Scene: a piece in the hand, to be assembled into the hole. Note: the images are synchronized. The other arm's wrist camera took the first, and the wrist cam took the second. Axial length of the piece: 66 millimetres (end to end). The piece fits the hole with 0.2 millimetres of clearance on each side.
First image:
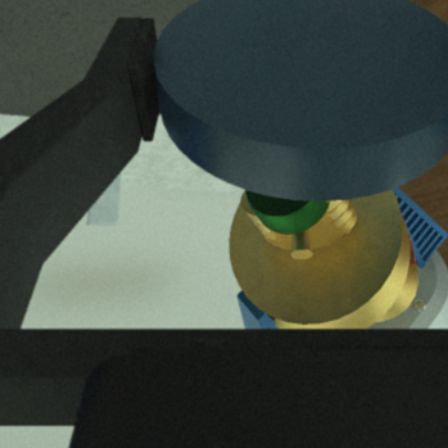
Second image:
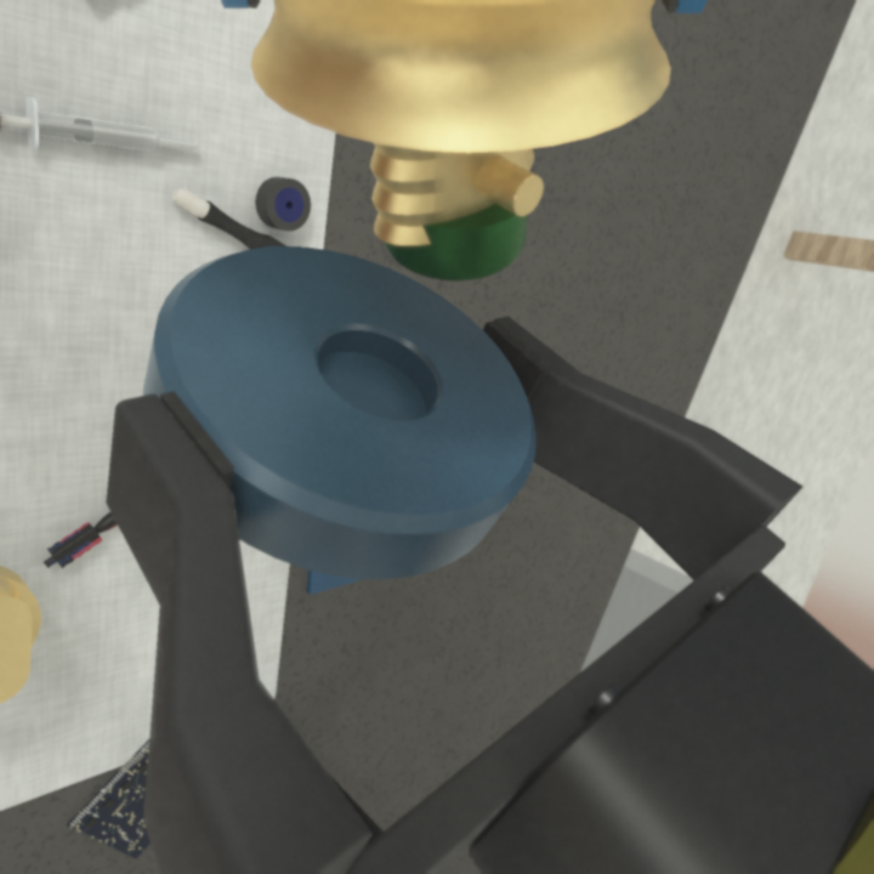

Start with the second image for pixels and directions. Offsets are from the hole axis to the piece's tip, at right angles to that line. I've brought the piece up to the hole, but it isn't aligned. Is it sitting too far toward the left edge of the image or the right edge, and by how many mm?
The right edge, 1.6 mm

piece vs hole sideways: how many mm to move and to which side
1.6 mm, left

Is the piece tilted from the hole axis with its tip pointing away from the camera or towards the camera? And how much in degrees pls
9.0° away

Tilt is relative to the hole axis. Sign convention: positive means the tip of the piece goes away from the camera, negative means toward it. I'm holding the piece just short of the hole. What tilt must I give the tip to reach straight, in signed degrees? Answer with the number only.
-9.0

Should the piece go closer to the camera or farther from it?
Closer

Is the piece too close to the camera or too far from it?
Too far

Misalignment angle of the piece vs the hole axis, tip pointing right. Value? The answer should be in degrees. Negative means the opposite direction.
21.1

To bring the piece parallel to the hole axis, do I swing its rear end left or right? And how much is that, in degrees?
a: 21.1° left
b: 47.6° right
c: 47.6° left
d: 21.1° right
d
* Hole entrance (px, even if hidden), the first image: (299, 100)
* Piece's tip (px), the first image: (282, 178)
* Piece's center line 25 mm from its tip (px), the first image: (306, 219)
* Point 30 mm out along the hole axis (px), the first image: (296, 184)
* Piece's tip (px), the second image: (454, 240)
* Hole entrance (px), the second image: (381, 369)
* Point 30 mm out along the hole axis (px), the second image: (443, 240)
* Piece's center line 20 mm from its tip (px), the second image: (457, 126)
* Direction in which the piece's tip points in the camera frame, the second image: [-0.01, 0.67, 0.74]
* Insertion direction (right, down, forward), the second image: [-0.39, 0.66, 0.64]
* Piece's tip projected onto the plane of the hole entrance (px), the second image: (393, 362)
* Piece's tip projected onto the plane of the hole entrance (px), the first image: (283, 98)

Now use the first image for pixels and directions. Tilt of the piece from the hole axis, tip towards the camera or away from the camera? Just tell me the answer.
Towards

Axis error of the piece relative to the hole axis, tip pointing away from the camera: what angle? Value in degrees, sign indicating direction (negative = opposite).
-13.7

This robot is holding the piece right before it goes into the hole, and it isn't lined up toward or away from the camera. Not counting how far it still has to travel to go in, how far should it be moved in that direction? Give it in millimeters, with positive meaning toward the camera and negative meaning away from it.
+0.8 mm

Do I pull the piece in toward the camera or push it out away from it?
Pull it in toward the camera, 0.8 mm.

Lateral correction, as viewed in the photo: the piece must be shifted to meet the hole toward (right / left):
Right

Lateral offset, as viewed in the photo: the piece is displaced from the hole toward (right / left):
Left
